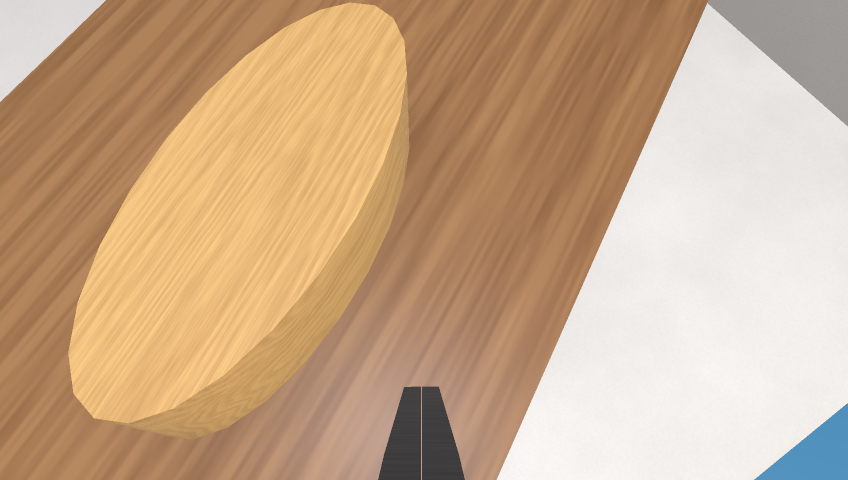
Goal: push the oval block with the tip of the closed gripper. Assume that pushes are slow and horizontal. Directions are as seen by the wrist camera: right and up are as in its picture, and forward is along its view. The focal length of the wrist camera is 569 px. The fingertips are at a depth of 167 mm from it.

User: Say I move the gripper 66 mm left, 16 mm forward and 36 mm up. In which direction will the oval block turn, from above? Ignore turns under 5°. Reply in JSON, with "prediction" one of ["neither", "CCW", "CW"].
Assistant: {"prediction": "CW"}

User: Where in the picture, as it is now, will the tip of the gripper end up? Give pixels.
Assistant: (217, 275)
